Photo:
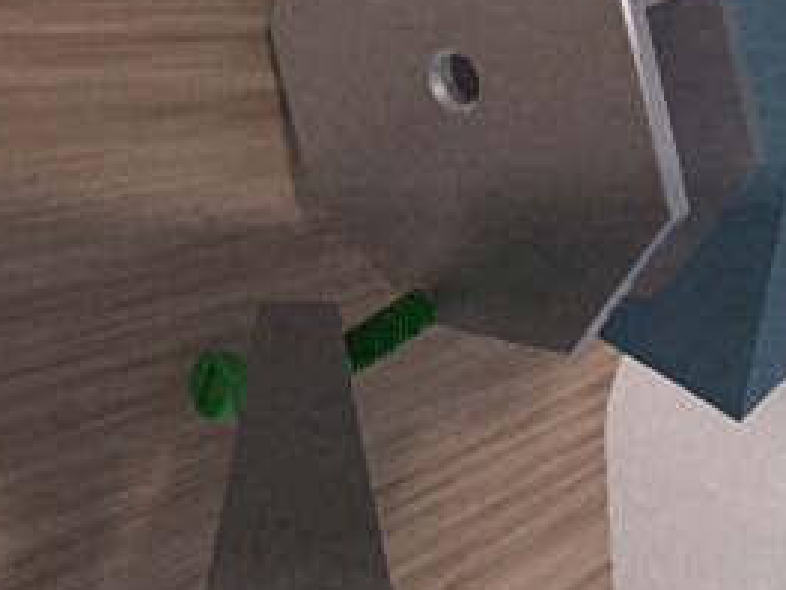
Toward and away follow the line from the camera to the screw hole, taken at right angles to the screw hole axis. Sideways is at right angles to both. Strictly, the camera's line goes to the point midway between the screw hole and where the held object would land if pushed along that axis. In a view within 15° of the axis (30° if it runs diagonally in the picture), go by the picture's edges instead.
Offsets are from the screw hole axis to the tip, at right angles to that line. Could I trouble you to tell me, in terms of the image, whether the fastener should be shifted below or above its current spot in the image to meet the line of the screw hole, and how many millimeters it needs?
Above, 21.6 mm

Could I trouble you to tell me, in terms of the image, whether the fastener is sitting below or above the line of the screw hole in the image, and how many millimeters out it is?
Below, 21.6 mm

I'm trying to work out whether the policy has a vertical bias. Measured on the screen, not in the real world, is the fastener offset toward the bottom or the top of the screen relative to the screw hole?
Bottom

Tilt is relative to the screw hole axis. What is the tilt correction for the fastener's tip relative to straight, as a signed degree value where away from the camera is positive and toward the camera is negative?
+9°

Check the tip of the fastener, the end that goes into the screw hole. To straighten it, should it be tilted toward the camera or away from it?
Away from it

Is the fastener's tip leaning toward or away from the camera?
It's leaning toward the camera.

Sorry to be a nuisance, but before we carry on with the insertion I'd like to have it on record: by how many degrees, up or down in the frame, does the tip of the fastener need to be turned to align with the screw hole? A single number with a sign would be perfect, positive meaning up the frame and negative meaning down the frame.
-3°

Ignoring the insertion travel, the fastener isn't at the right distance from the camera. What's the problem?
It's too far from the camera.
